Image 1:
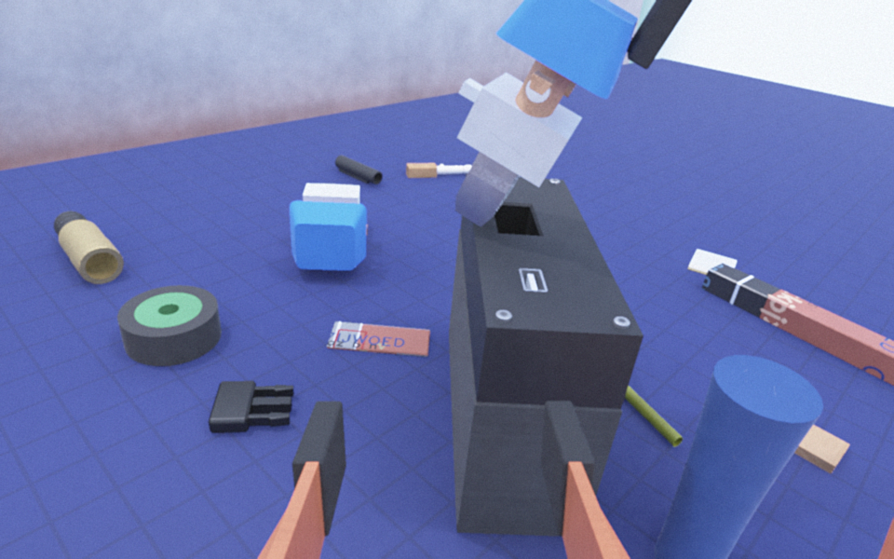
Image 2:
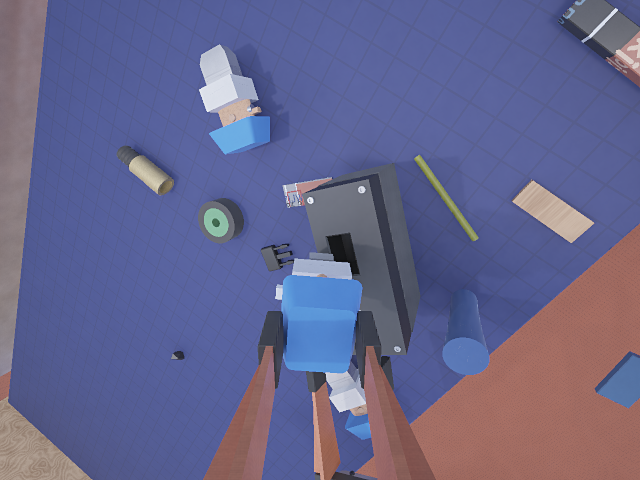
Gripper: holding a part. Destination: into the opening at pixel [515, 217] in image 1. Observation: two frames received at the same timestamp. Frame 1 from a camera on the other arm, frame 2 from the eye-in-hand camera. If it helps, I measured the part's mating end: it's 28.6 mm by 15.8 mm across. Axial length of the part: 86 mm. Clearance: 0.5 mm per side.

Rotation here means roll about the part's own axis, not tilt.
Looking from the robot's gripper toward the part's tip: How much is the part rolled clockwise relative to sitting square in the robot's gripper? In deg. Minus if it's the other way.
5

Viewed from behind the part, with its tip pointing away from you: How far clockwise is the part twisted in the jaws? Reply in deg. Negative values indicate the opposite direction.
5

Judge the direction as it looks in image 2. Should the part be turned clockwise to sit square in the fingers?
No

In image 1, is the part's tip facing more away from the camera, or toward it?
Away
